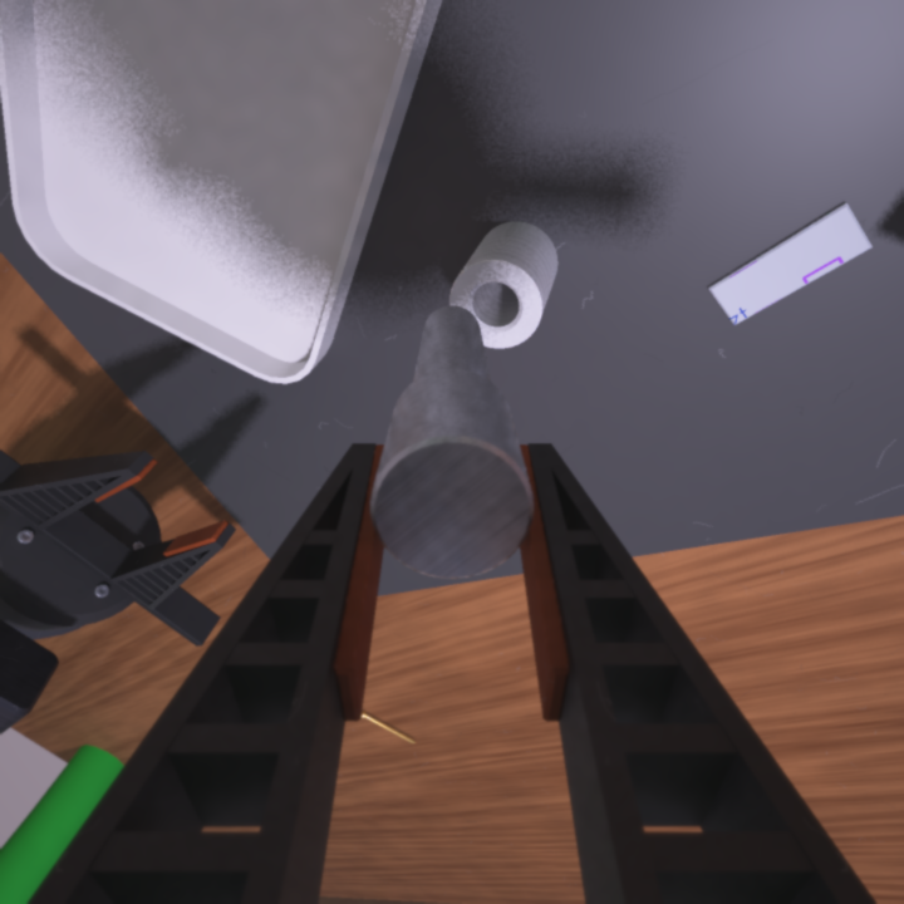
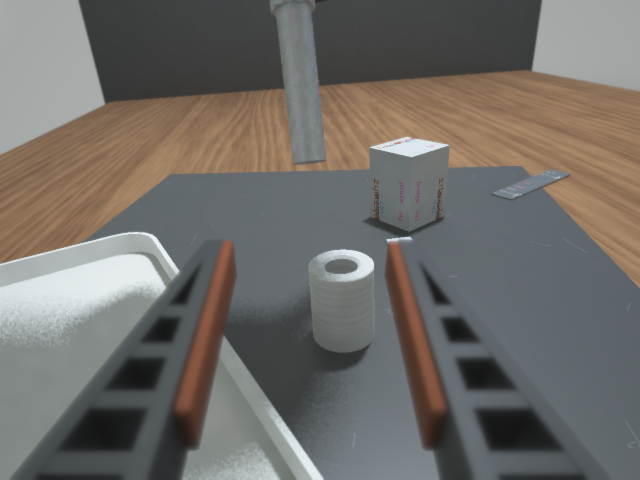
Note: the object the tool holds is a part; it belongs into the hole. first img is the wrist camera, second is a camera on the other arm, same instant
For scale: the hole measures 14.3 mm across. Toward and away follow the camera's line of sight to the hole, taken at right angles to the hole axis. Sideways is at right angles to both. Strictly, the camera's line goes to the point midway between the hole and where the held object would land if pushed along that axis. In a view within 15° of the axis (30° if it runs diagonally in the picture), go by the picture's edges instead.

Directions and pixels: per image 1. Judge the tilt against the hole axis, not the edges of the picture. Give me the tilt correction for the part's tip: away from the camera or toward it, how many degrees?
Toward the camera, 19.7°

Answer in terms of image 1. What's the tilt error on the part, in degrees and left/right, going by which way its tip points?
7.3° left

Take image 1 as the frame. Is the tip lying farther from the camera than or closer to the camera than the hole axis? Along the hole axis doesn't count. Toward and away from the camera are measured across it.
closer

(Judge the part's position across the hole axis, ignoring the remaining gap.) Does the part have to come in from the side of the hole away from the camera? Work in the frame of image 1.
No

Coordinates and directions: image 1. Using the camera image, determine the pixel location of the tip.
(452,334)

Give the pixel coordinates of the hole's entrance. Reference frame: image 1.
(494,306)

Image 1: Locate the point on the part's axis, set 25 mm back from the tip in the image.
(452,364)

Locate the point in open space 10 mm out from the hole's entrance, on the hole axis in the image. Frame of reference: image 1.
(487,321)

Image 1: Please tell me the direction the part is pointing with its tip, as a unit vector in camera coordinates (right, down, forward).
[0.00, -0.40, 0.91]

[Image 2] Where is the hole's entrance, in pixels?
(341,264)

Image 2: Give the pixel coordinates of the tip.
(309,162)

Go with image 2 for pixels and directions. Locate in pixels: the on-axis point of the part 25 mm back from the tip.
(302,97)

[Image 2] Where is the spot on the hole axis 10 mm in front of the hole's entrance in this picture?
(340,243)

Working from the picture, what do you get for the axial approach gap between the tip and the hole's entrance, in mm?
43.0

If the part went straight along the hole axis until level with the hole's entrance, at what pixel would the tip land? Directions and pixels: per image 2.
(316,258)

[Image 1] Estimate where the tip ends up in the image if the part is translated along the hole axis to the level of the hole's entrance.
(492,266)

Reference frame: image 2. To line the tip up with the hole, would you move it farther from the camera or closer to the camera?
closer

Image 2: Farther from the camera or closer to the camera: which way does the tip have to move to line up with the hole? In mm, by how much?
5.9 mm closer

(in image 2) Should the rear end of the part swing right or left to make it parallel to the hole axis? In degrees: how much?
3.1 degrees right

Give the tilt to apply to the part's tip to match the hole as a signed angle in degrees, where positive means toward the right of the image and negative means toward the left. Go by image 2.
-3.1°
